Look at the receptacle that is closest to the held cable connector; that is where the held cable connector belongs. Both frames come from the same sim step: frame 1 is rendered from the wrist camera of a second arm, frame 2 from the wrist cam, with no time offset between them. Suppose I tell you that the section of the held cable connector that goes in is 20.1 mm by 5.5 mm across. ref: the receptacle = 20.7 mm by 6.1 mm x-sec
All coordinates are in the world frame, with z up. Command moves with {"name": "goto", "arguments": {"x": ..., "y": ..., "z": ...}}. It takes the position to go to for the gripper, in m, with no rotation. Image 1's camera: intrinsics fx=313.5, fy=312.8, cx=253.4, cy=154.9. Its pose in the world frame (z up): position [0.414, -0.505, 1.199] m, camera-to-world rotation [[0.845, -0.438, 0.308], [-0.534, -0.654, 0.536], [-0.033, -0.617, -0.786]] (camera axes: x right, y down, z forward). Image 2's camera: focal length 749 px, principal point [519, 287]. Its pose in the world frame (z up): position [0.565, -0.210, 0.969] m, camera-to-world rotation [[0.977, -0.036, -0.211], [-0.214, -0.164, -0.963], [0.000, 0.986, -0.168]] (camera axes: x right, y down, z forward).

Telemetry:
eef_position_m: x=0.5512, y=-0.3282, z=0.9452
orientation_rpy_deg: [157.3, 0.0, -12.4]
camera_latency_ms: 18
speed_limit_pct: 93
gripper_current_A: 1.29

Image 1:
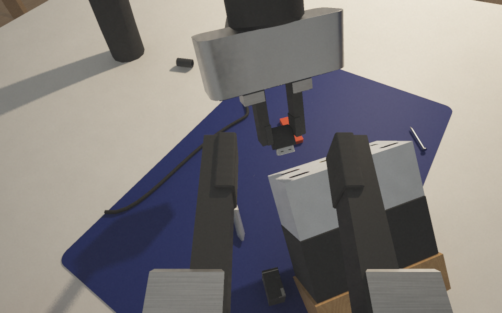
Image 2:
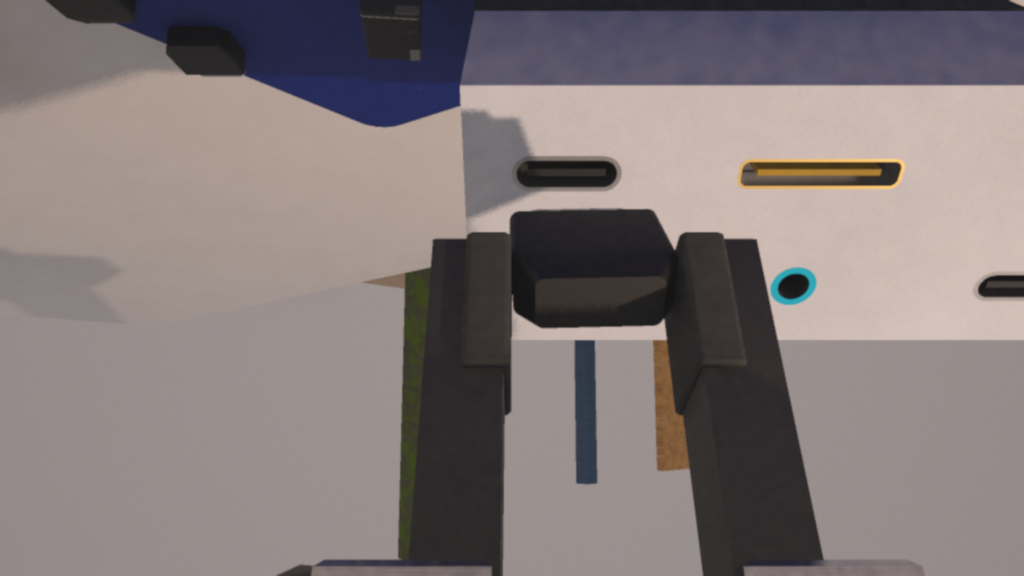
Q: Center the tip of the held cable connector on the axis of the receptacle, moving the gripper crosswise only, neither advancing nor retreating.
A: {"name": "goto", "arguments": {"x": 0.5503, "y": -0.3280, "z": 0.9452}}
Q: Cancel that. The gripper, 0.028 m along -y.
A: {"name": "goto", "arguments": {"x": 0.5512, "y": -0.3562, "z": 0.9452}}
